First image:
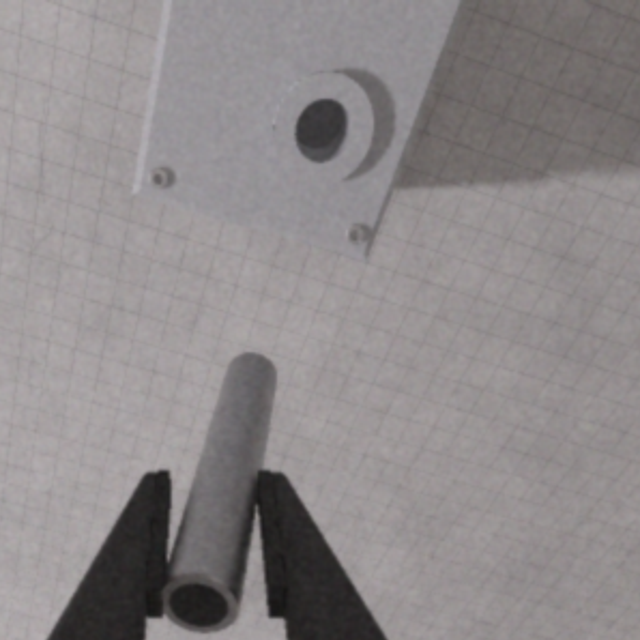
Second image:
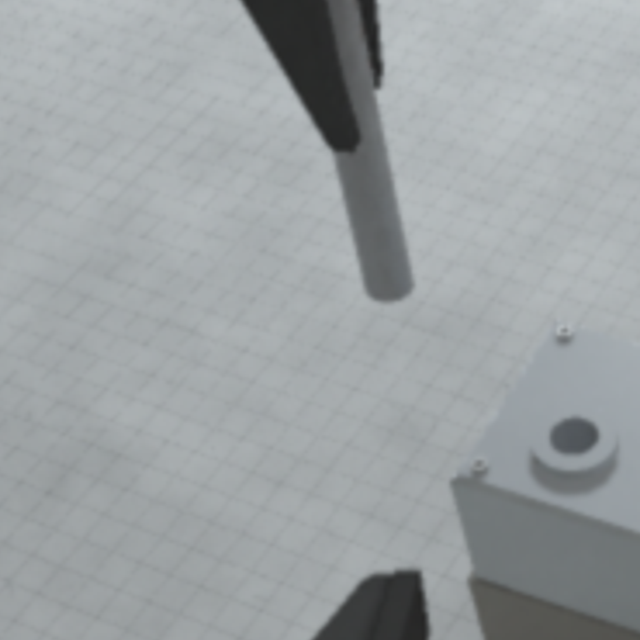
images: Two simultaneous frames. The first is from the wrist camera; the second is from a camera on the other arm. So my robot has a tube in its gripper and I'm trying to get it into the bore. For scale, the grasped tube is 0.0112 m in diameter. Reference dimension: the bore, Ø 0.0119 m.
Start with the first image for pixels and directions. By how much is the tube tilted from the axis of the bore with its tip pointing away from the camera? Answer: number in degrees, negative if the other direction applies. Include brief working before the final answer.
If it were straight, the tube would be seen about 26° from end-on
It's seen about 26° from end-on
Its rear end leans 26 - 26 = 0°
Answer: 0
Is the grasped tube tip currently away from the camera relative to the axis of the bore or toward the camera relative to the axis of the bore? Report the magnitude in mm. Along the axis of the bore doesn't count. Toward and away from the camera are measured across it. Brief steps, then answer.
The first image: tip at [251, 376], bore at [323, 131]
The second image: tip at [389, 287], bore at [574, 436]
Let g be the gap along the axis, d the offset away from the first image's camera, and s the offset to the right in the first image
s ≈ -21.1 mm
In the first image it looks 31.3 mm out along the axis: 0.16 g + 0.9 d + 0.4 s = 31.3
In the second image it looks 38.4 mm out along the axis: 0.67 g + 0.09 d - 0.74 s = 38.4
Solving: g = 28.8 mm, d = 39.0 mm
Answer: away, 39.0 mm
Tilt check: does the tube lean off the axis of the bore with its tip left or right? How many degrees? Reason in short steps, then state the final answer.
Tip at [251, 376]
50 mm back along its center line: [218, 517]
If it were straight, that would be at [249, 520]
The difference has a component of 29.9 px left
At about 6.4 px/mm, that's 29.9 / 6.4 = 4.7 mm
Its rear end leans asin(4.7 / 50) = 5° that way, so its tip points right
Answer: right, 5°
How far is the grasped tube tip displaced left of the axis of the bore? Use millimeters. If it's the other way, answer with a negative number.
21.1
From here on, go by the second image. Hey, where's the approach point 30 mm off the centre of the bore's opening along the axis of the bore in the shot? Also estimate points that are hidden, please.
[560, 343]
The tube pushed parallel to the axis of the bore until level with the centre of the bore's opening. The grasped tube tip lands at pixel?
[414, 378]
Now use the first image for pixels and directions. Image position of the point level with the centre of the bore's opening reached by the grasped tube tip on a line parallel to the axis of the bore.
[252, 324]
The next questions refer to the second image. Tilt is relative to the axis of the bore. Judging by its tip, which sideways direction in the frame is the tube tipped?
Left
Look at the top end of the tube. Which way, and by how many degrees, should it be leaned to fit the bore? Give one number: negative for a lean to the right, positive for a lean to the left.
+2°
